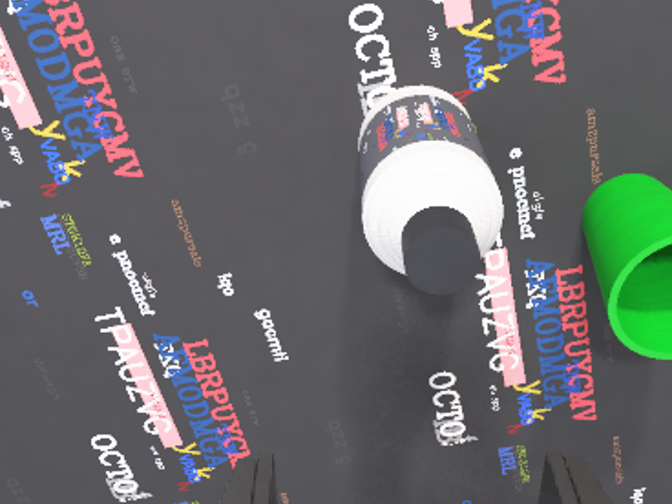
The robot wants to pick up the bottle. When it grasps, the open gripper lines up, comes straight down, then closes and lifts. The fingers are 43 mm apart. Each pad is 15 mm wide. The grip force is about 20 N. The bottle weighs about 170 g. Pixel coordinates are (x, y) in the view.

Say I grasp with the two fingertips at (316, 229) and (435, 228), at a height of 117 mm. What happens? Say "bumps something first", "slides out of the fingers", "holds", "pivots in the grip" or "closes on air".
bumps something first
